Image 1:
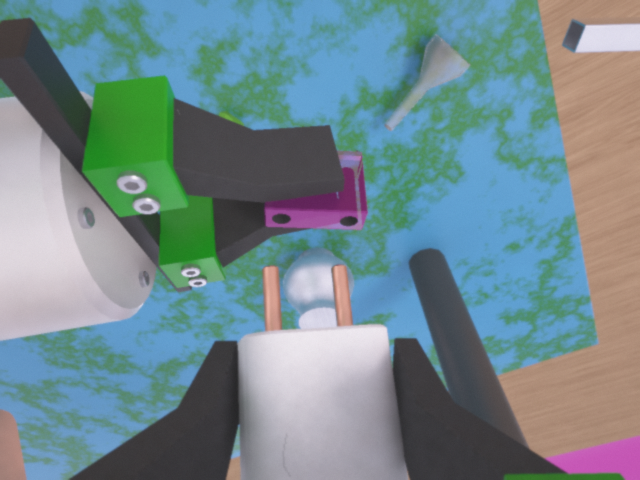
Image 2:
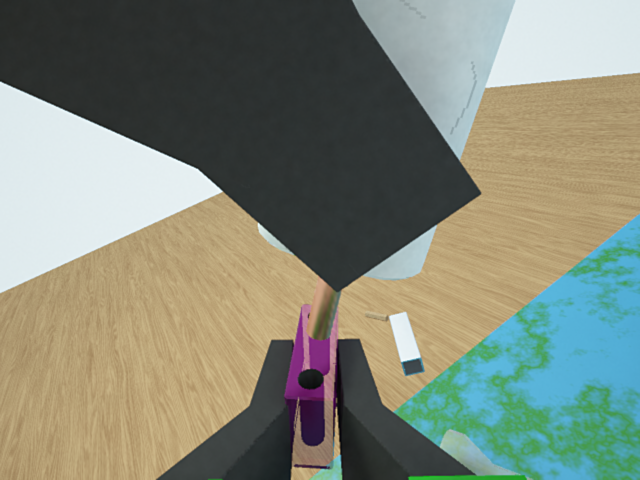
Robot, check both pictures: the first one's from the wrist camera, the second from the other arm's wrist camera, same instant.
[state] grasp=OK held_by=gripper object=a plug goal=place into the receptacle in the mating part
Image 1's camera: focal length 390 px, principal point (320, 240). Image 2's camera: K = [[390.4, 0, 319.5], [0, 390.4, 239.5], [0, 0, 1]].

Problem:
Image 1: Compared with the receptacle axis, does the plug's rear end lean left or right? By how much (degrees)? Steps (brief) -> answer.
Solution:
Tip at (305, 266)
30 mm back along its center line: (314, 384)
If it were straight, that would be at (305, 382)
The difference has a component of 9.4 px right
At about 4.2 px/mm, that's 9.4 / 4.2 = 2.2 mm
Its rear end leans asin(2.2 / 30) = 4° that way, so its tip points left
Answer: right, 4°
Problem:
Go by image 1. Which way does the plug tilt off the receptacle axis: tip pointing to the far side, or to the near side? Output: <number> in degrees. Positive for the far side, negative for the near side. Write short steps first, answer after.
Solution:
If it were straight, the plug would be seen about 63° from end-on
It's seen about 75° from end-on
Its rear end leans 75 - 63 = 12° to the far side, so its tip points to the near side
Answer: -12
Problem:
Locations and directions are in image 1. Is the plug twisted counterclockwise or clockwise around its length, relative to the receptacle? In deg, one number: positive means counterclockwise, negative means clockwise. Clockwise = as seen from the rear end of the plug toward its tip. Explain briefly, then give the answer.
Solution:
Across its tip, its midline runs from (262, 267) to (345, 265)
Matched to the receptacle, that would run from (262, 269) to (347, 263)
So it's rolled about 10° clockwise
Answer: -10
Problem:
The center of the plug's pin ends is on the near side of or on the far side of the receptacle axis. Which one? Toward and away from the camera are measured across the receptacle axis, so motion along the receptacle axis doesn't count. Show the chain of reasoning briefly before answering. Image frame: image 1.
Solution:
Image 1: tip at (305, 266), receptacle at (315, 220)
Image 2: tip at (329, 306), receptacle at (315, 344)
Let g be the gap along the axis, d the offset away from image 1's camera, and s the offset to the right in image 1
s ≈ -2.9 mm
In image 1 it looks 12.4 mm out along the axis: 0.83 g + 0.55 d + 0.01 s = 12.4
In image 2 it looks 3.1 mm across the axis (right is positive): 1.0 d + 0.03 s = 3.1
Solving: g = 12.9 mm, d = 3.2 mm
Answer: far side
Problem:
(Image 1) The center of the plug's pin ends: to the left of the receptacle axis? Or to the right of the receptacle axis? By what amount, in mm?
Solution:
left, 2.9 mm
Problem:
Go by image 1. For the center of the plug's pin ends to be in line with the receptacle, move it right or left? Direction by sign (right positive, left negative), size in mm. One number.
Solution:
2.9
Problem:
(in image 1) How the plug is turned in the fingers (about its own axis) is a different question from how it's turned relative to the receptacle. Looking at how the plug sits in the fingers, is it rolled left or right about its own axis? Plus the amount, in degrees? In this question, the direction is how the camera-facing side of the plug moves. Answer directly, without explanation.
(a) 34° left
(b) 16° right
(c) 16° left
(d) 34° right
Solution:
b
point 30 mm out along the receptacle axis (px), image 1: (317, 323)
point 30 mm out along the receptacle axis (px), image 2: (311, 222)
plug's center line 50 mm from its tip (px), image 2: (400, 22)
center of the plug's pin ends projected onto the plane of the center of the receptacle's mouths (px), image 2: (329, 354)
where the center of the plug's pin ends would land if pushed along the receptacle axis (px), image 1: (305, 226)
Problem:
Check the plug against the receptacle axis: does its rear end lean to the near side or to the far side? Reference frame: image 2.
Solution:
far side
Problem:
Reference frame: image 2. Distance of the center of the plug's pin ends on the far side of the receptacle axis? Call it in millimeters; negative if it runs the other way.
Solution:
-2.9
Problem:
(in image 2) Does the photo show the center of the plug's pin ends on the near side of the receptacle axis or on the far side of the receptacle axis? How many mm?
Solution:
near side, 2.9 mm
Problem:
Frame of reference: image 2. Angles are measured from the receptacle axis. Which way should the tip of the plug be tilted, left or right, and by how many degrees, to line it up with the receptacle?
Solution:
Right, 12 degrees
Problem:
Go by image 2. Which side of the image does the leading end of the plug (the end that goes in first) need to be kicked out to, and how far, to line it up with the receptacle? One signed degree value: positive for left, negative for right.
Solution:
-12°
